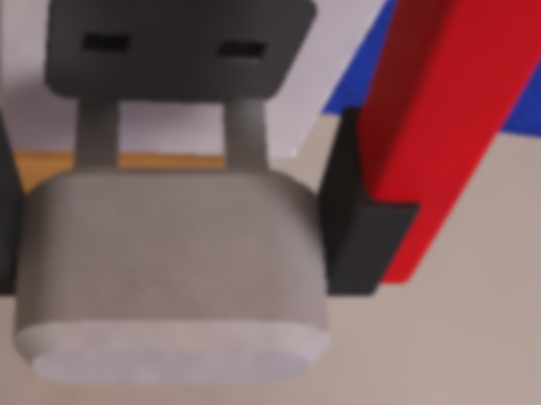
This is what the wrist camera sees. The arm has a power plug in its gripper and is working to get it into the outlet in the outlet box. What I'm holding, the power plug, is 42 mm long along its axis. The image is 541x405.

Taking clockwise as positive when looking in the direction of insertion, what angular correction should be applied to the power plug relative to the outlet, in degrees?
9°

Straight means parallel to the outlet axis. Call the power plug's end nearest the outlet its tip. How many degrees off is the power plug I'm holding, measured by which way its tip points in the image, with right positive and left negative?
3°

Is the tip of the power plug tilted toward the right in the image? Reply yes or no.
yes

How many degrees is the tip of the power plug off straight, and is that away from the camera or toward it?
3°, away from the camera

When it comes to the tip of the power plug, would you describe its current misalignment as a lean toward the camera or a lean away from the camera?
Away

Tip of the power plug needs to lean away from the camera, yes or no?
No

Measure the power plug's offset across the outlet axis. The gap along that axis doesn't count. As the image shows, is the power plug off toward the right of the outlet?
No
